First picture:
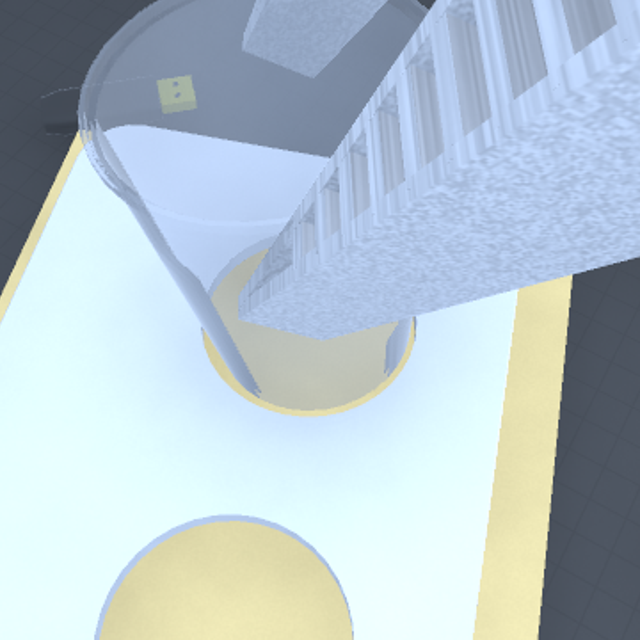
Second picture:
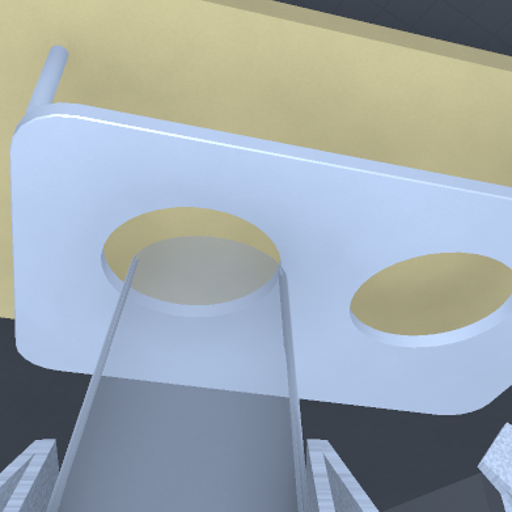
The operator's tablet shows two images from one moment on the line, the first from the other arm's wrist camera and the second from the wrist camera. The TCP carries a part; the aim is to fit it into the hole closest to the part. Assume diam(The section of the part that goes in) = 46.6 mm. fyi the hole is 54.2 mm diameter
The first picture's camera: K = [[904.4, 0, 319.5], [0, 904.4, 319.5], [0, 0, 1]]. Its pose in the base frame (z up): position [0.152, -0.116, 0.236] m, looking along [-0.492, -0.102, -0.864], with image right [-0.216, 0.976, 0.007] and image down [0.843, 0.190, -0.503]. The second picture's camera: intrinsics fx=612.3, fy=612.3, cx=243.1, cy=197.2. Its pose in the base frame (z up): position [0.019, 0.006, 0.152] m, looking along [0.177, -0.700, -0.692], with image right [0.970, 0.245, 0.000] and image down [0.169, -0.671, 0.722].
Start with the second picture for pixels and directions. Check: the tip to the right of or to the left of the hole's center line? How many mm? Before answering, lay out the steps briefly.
Tip at (208, 280), hole at (191, 267)
Gap along the axis ≈ 5.4 mm
Pushed straight in, it lands at (209, 265)
Its miss has a component of 17.3 px to the right
Scale that way ≈ 3.33 px/mm
Offset = 17.3 / 3.33 = 5.2 mm
=> Right, 5.2 mm
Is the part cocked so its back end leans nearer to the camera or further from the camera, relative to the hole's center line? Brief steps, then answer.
If it were straight, the part would be seen about 54° from end-on
It's seen about 61° from end-on
Its back end leans 61 - 54 = 7° further from the camera, so its tip points nearer to the camera
=> Further
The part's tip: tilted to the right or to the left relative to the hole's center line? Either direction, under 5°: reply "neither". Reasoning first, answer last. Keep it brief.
Tip at (208, 280)
50 mm back along its center line: (187, 458)
If it were straight, that would be at (200, 451)
The difference has a component of 12.0 px to the left
At about 4.15 px/mm, that's 12.0 / 4.15 = 2.9 mm
Its back end leans asin(2.9 / 50) = 3° that way, so its tip points to the right
=> neither
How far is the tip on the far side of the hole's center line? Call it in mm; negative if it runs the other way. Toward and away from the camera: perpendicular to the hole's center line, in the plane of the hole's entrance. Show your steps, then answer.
The second picture: tip at (208, 280), hole at (191, 267)
The first picture: tip at (314, 325), hole at (309, 318)
Let g be the gap along the axis, d the offset away from the second picture's camera, and s the offset to the right in the second picture
s ≈ 5.2 mm
In the second picture it looks 3.2 mm out along the axis: 0.8 g + 0.6 d - 0.01 s = 3.2
In the first picture it looks 1.3 mm across the axis (right is positive): -1.0 d - 0.07 s = 1.3
Solving: g = 5.3 mm, d = -1.7 mm
=> -1.7
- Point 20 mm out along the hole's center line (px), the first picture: (308, 274)
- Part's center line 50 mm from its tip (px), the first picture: (285, 187)
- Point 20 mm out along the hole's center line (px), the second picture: (187, 325)
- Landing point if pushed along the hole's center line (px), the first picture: (314, 336)
